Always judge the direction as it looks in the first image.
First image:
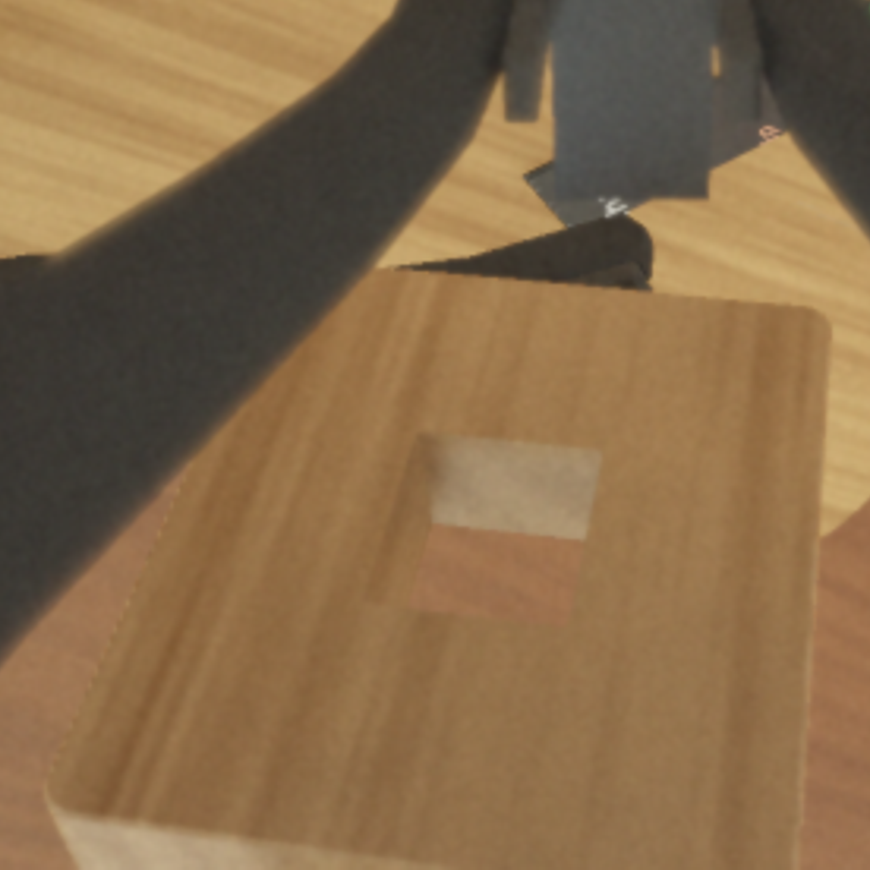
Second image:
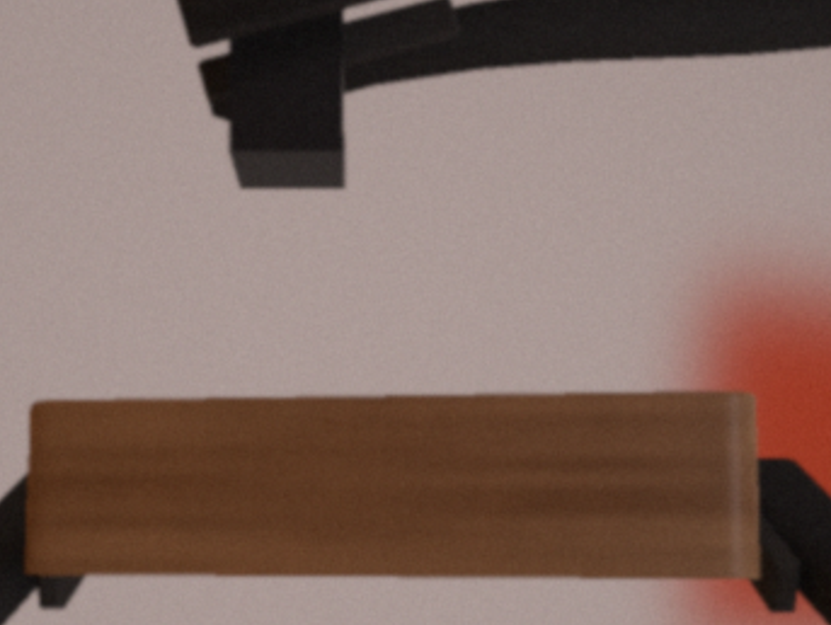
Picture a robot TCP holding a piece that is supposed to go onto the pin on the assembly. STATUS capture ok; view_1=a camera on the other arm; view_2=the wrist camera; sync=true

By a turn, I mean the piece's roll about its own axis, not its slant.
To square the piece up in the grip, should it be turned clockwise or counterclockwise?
counterclockwise
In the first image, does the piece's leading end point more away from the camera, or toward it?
toward
